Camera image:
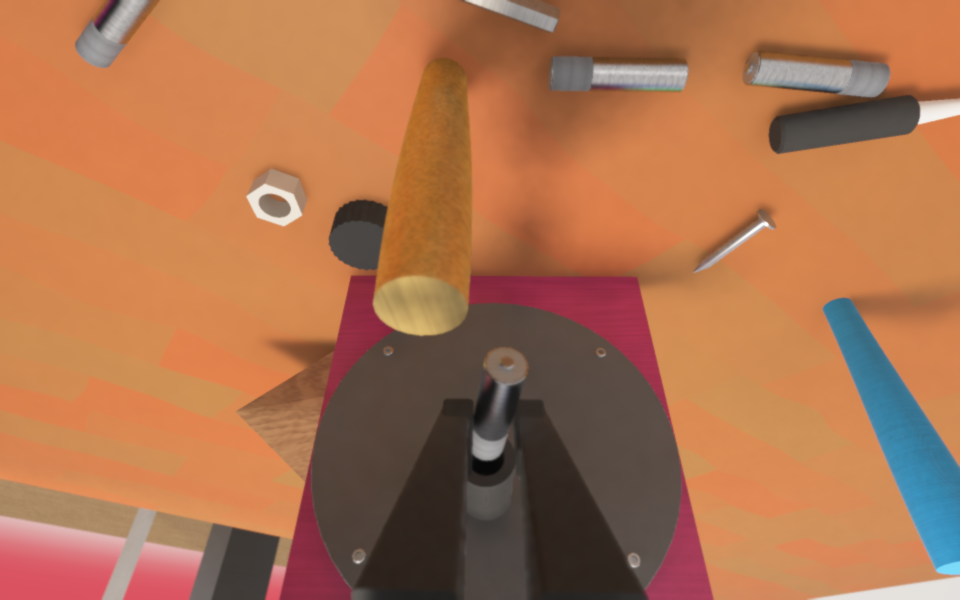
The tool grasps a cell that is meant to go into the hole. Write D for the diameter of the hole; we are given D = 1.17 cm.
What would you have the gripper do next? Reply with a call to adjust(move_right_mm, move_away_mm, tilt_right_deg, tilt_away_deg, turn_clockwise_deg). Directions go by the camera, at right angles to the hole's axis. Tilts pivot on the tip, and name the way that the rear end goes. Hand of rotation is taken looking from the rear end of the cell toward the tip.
adjust(0.0, 0.1, -6, 0, 0)
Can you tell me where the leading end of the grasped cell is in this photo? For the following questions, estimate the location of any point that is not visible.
(486, 443)
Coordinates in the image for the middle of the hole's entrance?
(485, 457)
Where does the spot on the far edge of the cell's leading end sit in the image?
(486, 428)
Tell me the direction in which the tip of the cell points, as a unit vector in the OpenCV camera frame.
[-0.09, 0.63, 0.77]
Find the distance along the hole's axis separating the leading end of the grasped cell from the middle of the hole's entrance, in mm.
10.3
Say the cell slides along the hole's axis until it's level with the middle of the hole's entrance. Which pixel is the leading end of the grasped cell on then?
(485, 458)
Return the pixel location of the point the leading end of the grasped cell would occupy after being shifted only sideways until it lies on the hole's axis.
(486, 443)
